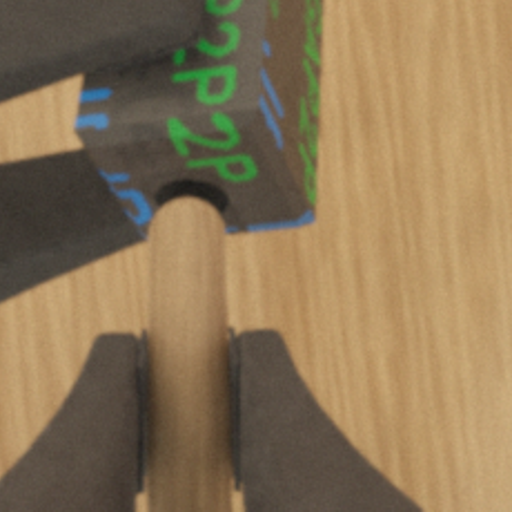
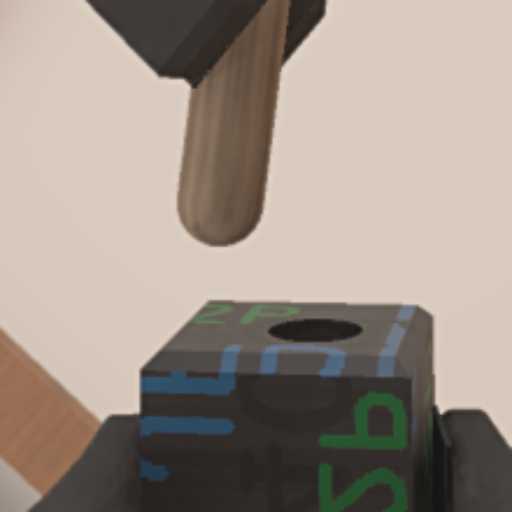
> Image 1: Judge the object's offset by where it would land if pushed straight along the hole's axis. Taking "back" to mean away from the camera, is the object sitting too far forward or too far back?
too far forward
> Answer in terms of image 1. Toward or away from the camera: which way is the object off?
Toward the camera
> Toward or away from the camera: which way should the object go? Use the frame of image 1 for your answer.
Away from the camera
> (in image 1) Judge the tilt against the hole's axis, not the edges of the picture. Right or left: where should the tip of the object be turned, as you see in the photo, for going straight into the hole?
right
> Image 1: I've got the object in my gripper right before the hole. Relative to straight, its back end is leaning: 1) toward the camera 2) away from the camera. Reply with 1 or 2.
2
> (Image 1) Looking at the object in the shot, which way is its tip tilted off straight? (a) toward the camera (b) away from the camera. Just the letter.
a
